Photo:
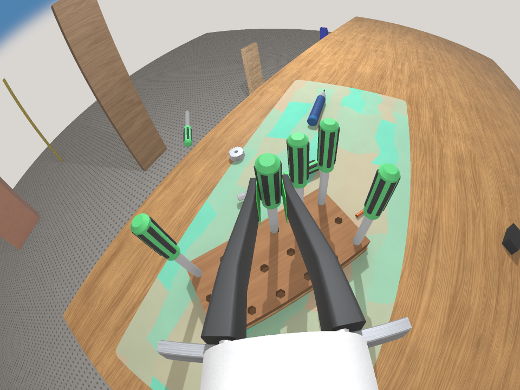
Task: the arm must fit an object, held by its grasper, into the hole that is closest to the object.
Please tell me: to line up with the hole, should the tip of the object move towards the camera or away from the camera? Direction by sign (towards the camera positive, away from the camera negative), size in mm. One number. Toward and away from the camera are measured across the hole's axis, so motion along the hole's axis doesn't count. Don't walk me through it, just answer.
-0.3

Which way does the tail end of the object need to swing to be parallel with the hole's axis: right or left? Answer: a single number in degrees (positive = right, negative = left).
-2

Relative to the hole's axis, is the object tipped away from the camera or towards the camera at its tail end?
towards
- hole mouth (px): (275, 230)
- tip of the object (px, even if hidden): (274, 230)
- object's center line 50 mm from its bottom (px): (272, 210)
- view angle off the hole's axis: 28°
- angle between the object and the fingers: 62°
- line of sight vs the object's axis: 20°
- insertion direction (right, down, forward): [0.15, 0.59, 0.80]
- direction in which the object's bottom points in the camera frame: [0.09, 0.48, 0.87]
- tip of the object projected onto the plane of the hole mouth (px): (274, 230)
